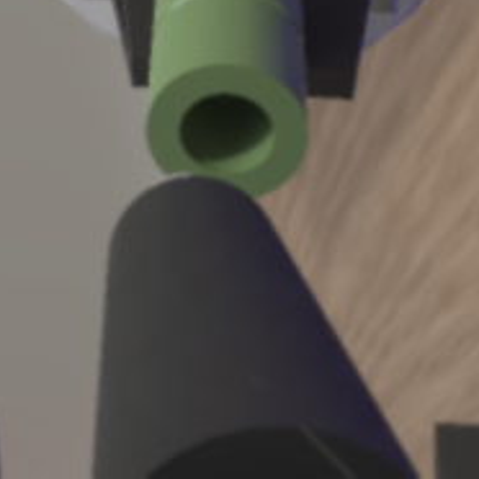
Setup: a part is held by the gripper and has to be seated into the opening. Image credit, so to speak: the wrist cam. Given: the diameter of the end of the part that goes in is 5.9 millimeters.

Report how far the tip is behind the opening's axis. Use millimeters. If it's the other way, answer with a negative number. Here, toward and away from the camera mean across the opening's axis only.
-1.4
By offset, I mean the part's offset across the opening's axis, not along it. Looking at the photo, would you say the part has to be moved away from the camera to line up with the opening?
Yes
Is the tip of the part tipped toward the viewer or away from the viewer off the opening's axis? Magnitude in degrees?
19.2° away
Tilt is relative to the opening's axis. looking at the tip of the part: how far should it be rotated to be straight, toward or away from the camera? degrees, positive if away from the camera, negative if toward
-19.2°
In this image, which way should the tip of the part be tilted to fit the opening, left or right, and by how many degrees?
Right, 5.9 degrees
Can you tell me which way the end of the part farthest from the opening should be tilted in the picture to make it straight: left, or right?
Left
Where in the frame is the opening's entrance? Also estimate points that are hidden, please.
[226, 133]
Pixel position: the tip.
[183, 214]
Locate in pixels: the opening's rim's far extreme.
[225, 173]
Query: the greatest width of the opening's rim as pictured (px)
96
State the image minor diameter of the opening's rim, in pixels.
80
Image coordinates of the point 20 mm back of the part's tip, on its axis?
[213, 346]
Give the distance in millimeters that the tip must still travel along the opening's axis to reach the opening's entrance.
10.6 mm
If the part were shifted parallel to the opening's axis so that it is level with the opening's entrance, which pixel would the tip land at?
[188, 114]
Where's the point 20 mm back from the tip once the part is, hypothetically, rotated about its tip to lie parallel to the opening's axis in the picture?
[172, 457]
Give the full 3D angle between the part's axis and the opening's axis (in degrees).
20.0
